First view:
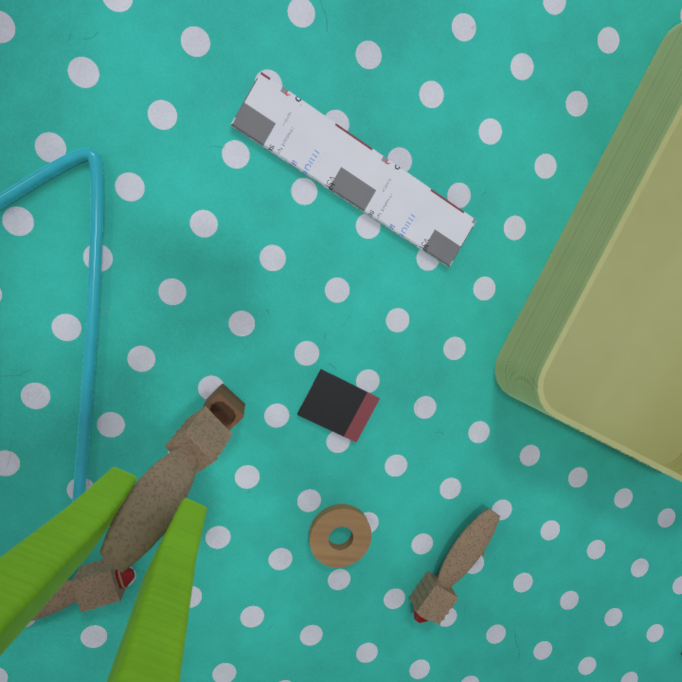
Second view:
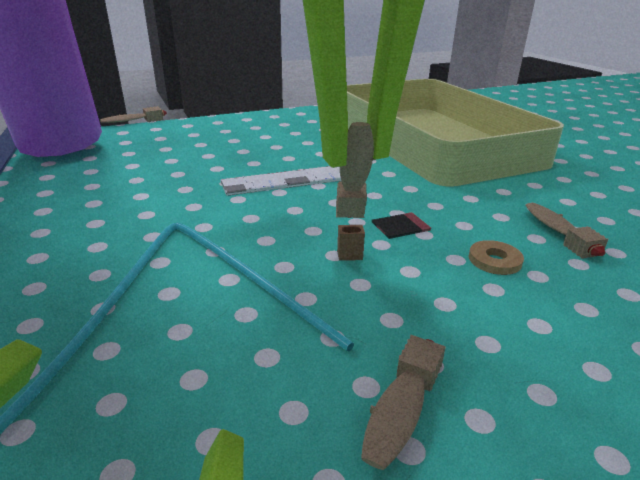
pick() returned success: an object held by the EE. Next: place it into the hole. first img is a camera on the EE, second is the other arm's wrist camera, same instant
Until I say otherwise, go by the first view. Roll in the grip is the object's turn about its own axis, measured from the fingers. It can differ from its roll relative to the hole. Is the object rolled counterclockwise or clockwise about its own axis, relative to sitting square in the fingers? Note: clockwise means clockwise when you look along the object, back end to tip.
clockwise
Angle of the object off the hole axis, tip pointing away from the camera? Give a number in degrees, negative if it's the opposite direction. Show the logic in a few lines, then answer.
Tip at (215, 418)
50 mm back along its center line: (147, 511)
If it were straight, that would be at (198, 470)
The difference has a component of 58.5 px away from the camera
At about 3.28 px/mm, that's 58.5 / 3.28 = 17.8 mm
Its back end leans asin(17.8 / 50) = 21° that way, so its tip points towards the camera
So: -21
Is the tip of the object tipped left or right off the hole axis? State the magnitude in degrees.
12° right
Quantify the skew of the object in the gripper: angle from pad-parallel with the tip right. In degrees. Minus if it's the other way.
5
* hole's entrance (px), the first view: (222, 413)
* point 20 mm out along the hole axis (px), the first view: (218, 429)
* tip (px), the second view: (349, 216)
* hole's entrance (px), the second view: (351, 229)
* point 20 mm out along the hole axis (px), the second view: (353, 198)
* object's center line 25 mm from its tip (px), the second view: (352, 186)
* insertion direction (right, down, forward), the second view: [-0.02, 0.86, 0.51]
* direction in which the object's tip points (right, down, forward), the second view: [-0.03, 0.57, 0.82]
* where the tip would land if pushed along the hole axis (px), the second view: (348, 229)
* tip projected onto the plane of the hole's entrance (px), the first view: (217, 412)
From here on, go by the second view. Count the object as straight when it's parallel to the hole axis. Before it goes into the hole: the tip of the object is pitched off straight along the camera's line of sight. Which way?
Away from the lens
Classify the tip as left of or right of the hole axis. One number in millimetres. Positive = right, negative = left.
-1.7
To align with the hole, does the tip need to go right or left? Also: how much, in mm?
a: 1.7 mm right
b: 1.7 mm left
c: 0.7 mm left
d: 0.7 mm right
a
